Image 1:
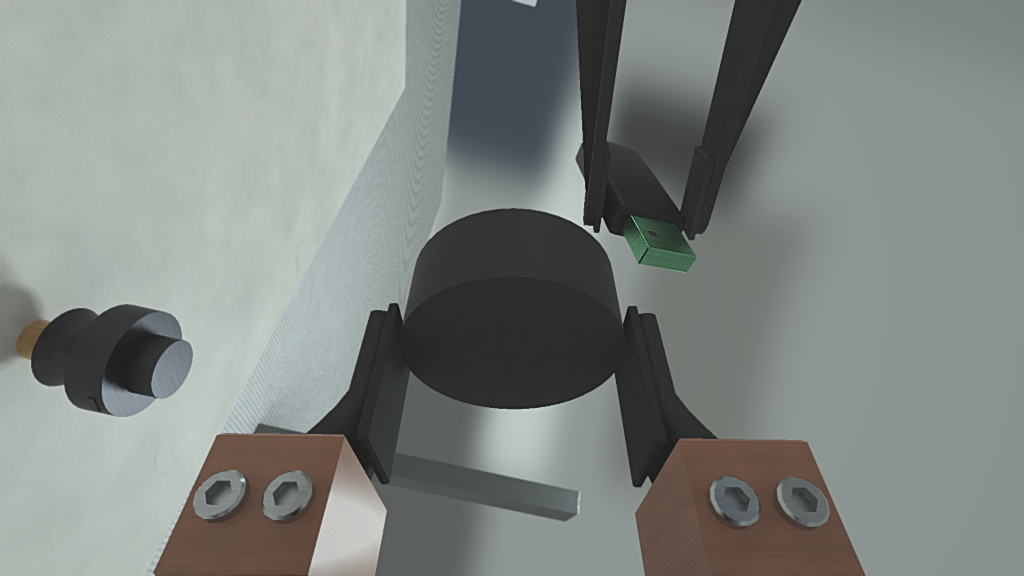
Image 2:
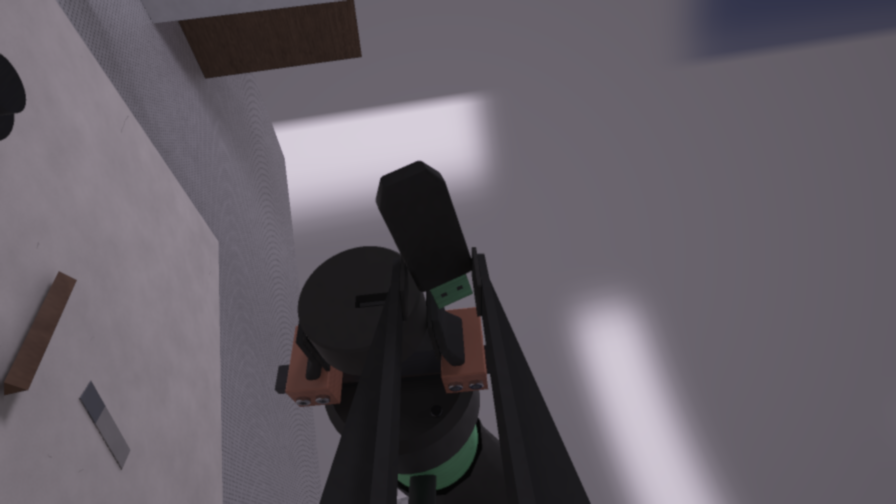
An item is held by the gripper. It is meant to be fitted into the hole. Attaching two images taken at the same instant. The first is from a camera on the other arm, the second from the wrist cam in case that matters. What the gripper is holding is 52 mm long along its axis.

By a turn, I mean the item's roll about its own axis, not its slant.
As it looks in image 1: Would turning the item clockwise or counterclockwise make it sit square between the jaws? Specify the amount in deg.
Counterclockwise, 17°
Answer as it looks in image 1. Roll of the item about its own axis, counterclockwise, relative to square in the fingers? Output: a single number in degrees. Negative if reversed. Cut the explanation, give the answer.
-17
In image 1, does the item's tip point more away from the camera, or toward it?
Toward
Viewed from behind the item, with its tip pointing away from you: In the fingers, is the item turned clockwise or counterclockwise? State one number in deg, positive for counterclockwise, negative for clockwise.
17
